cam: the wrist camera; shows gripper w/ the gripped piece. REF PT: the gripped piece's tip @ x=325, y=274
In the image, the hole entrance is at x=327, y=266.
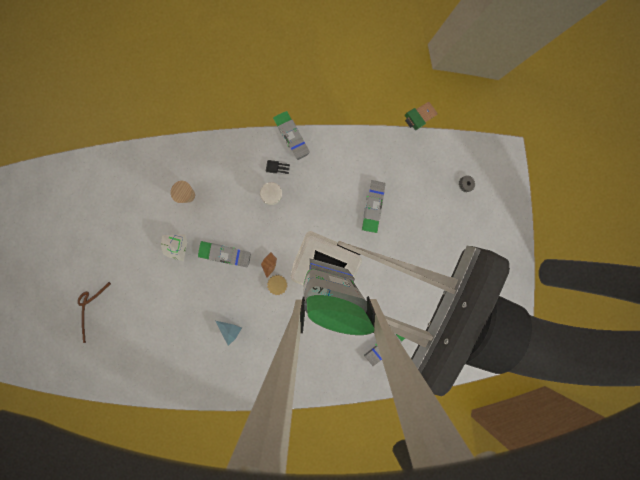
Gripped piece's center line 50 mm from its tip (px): x=332, y=296
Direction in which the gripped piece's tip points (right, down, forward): [-0.06, -0.11, 0.99]

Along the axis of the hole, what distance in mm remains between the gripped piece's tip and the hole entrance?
Can't tell exactly from nearly end-on: roughly 19 to 46 mm. A look from the side would settle it.
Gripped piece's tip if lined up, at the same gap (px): x=330, y=276
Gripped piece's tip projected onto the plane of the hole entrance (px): x=322, y=265

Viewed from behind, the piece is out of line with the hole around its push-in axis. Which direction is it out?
Counterclockwise

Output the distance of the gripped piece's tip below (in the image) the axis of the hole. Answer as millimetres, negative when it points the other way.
-1.2
